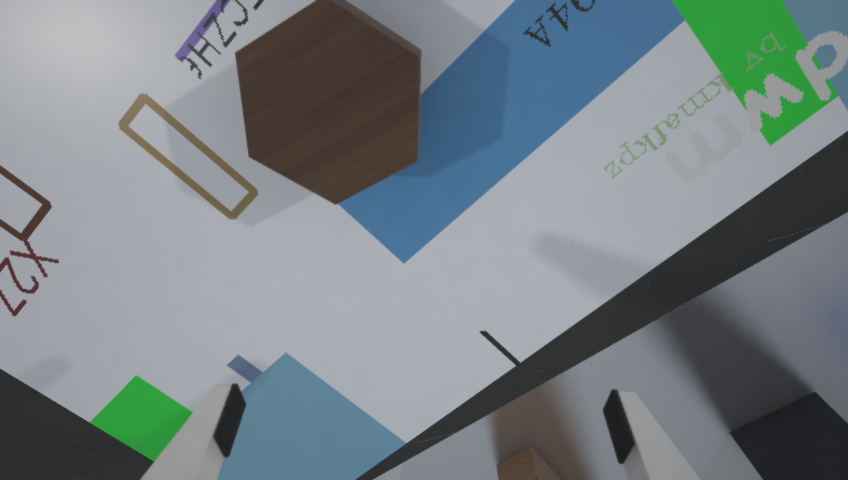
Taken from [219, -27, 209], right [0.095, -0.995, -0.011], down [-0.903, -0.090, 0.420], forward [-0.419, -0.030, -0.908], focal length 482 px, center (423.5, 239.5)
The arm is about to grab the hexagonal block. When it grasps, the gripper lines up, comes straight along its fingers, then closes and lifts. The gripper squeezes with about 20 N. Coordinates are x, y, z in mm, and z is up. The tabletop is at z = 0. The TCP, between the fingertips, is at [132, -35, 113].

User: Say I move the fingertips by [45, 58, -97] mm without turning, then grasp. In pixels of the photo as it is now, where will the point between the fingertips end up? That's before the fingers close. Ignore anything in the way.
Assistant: [290, 121]

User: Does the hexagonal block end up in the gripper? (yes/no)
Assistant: no

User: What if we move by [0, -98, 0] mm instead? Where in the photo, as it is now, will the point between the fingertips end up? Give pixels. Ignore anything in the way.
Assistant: [798, 426]

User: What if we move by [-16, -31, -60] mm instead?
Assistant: [501, 322]

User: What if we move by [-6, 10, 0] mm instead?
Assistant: [382, 411]

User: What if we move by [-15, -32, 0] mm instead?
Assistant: [536, 448]

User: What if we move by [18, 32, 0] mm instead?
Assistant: [298, 327]

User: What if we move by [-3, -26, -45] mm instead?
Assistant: [500, 317]
